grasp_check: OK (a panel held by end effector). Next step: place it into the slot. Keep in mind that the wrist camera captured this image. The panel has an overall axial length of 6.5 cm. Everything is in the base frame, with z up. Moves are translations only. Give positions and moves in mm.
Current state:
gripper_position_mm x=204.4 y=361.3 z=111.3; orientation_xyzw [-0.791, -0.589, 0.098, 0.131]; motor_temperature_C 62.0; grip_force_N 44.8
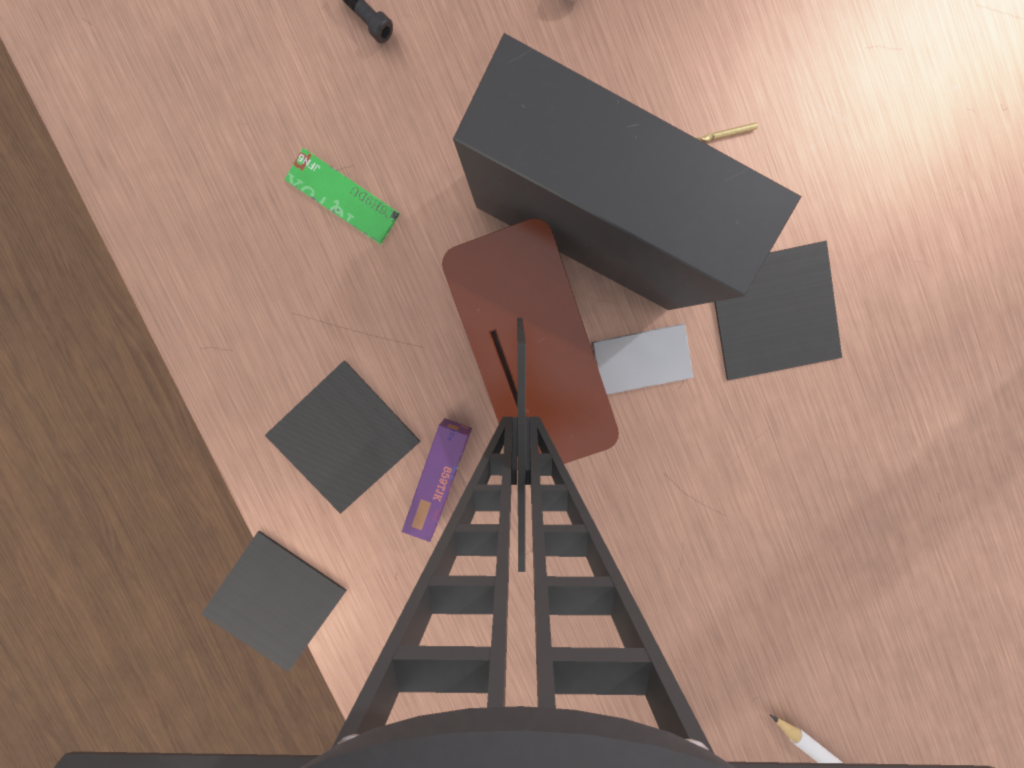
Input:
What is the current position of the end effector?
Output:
x=204.4 y=361.3 z=111.3
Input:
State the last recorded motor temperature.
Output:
62.0 C
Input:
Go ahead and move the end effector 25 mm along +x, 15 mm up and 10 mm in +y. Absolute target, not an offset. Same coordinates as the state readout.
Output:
x=229.4 y=371.3 z=126.3
